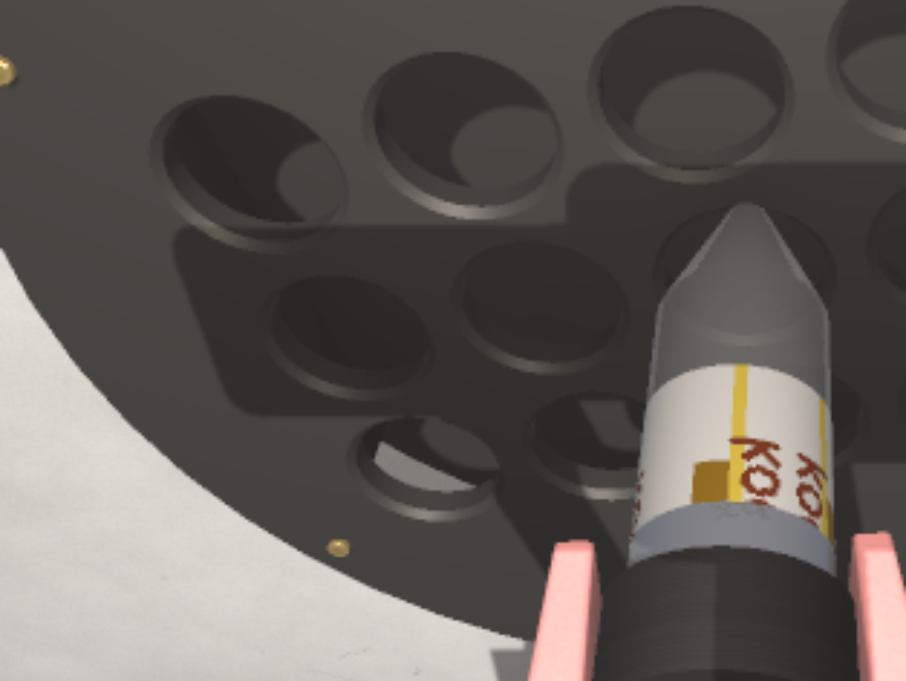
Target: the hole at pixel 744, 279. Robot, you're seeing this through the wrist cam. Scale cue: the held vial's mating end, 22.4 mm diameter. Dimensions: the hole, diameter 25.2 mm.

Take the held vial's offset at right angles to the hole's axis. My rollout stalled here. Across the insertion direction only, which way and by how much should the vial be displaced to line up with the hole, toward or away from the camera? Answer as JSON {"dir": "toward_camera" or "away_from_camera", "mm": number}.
{"dir": "away_from_camera", "mm": 13}
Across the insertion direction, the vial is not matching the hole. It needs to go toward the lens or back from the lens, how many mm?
Back from the lens, 13 mm.
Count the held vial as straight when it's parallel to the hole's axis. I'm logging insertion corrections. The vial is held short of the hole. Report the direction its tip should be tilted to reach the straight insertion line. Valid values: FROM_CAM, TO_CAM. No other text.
FROM_CAM
